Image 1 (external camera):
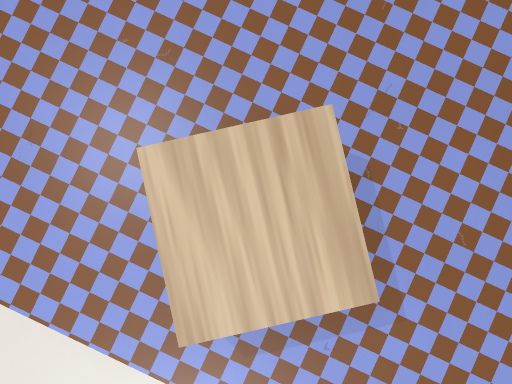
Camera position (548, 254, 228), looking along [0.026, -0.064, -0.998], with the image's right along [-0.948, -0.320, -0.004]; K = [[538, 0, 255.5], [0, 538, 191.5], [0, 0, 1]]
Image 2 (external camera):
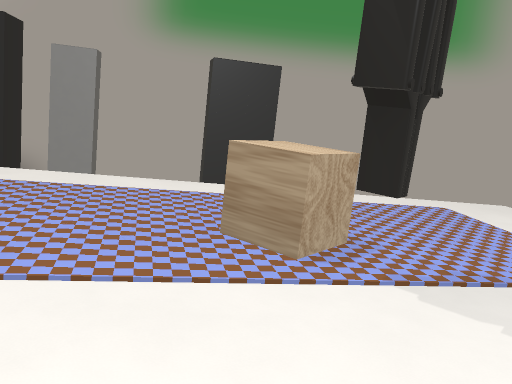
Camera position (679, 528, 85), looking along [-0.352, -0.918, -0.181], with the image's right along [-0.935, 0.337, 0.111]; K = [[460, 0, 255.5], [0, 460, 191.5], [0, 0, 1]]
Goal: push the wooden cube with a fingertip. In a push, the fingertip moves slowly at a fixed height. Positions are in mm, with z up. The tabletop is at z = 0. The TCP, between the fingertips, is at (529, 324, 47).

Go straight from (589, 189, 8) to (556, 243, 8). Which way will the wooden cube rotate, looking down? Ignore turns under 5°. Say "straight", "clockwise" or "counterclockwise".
straight
